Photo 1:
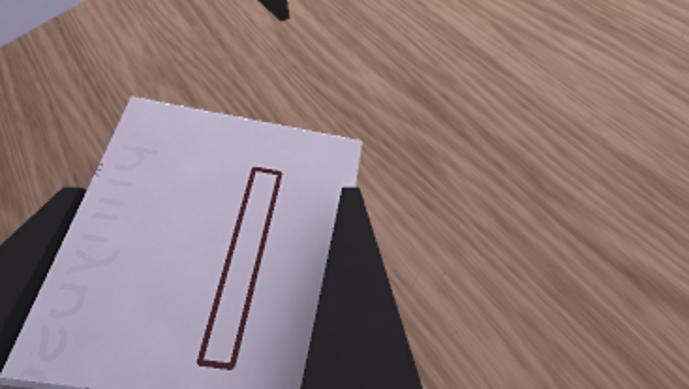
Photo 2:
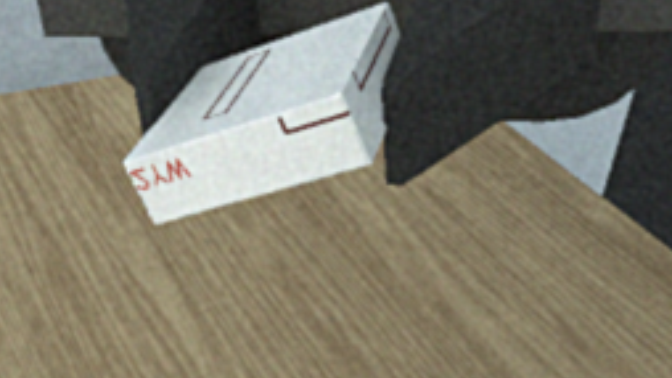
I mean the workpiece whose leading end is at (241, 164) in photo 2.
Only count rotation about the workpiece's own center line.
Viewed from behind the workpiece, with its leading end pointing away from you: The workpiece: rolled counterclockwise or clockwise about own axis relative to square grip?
Clockwise

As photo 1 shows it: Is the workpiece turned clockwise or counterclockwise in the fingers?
Clockwise

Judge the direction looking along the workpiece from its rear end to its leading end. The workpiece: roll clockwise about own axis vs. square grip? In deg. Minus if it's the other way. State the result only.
19

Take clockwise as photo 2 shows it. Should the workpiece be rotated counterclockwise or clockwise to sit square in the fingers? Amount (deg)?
Clockwise, 19°
